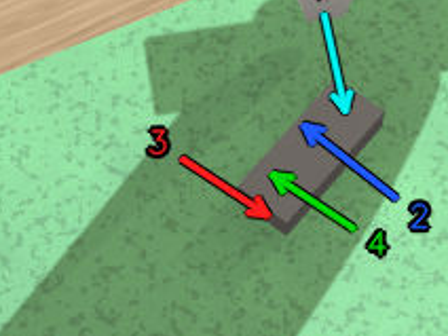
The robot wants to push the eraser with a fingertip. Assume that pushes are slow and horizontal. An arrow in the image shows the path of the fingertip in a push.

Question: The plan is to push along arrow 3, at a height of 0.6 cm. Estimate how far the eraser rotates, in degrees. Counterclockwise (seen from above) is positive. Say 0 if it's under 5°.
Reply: 29
